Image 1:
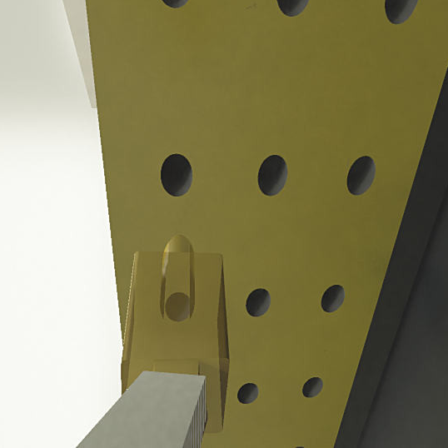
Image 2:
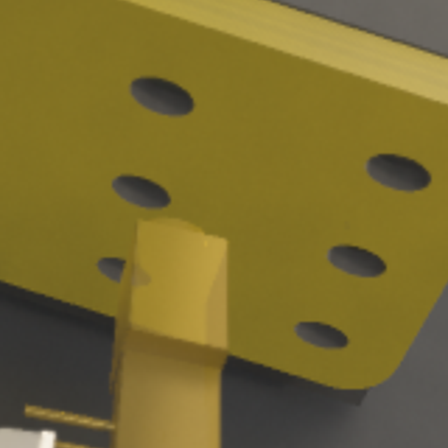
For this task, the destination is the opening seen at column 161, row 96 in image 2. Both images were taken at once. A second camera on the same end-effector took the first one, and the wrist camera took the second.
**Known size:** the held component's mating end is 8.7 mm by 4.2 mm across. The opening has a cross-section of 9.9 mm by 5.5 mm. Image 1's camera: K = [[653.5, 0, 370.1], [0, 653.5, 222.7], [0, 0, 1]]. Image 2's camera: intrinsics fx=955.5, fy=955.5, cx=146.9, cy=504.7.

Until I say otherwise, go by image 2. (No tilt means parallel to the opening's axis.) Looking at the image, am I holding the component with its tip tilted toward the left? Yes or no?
Yes
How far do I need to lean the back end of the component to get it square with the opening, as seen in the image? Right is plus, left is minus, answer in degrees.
-11°
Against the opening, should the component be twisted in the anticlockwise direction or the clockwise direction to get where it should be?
anticlockwise
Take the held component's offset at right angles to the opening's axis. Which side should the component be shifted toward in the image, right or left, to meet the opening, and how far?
Left, 8.6 mm
